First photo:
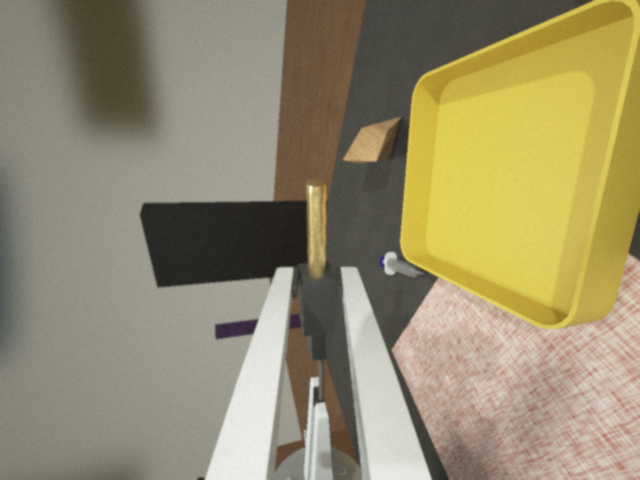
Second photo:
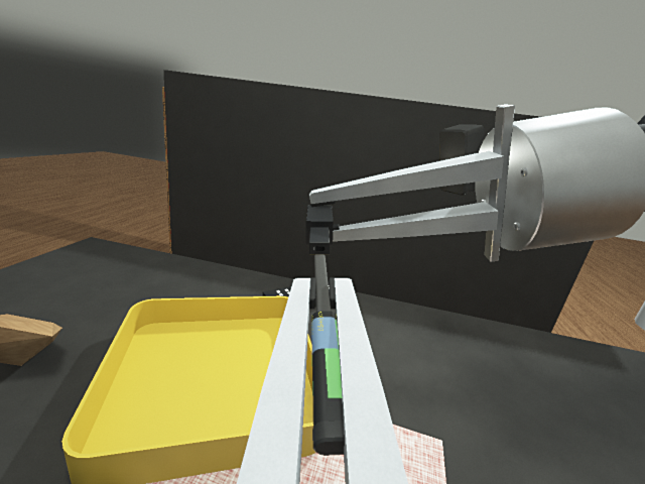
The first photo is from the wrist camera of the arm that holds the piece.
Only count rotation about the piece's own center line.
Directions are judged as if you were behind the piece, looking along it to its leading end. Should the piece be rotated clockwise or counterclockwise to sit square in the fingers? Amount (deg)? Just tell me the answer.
clockwise, 10°

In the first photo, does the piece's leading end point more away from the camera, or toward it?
away
